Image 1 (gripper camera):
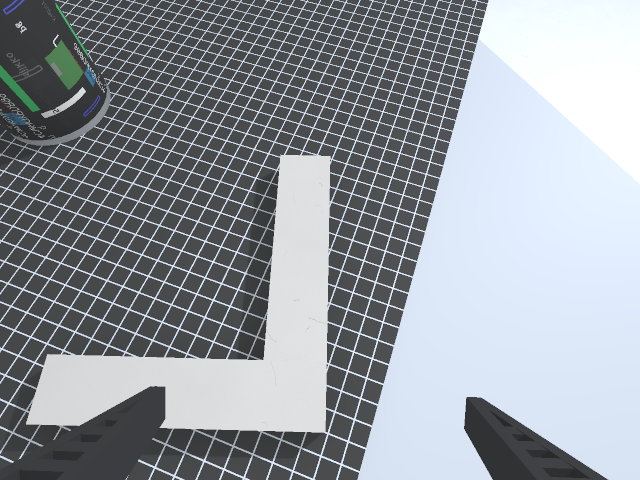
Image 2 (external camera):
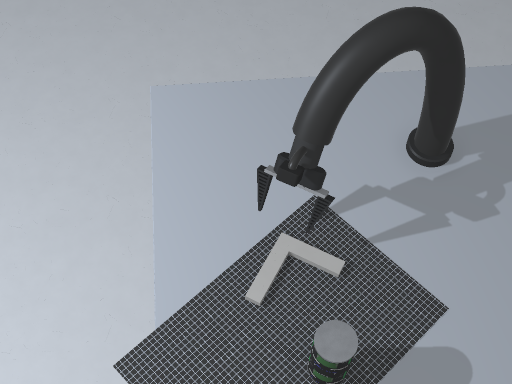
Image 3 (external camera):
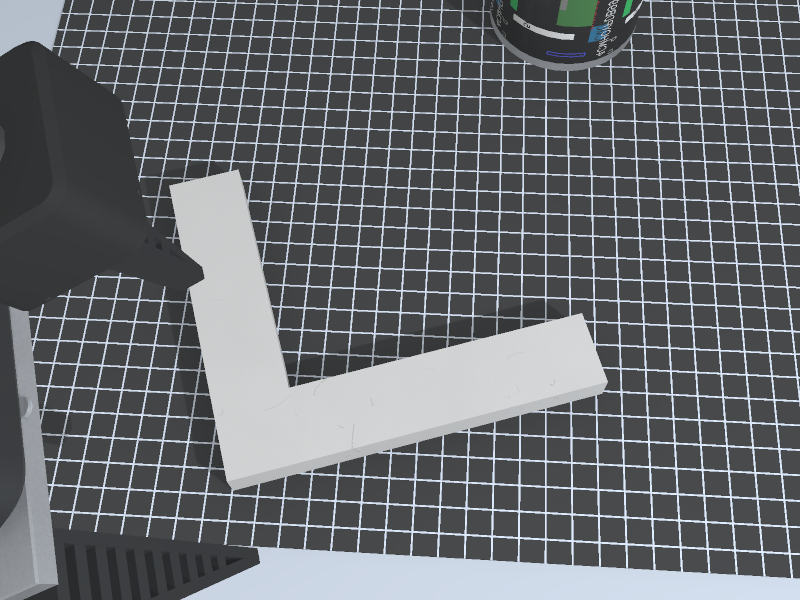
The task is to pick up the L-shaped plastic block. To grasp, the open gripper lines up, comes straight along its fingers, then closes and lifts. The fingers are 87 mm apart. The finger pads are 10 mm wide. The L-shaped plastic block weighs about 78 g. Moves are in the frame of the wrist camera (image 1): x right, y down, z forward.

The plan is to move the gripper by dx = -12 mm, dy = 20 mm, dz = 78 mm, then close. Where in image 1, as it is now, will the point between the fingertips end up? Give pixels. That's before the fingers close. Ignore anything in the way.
[293, 378]

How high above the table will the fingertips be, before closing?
-9 mm

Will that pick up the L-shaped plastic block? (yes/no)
no

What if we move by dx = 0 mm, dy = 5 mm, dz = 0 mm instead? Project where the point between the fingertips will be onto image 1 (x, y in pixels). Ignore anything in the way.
[315, 425]

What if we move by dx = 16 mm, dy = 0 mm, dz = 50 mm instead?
[354, 355]

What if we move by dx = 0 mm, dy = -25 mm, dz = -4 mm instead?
[315, 323]

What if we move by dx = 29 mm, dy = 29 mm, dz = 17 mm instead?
[402, 471]

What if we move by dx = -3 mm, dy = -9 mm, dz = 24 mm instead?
[307, 352]

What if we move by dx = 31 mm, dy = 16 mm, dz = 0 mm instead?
[422, 462]
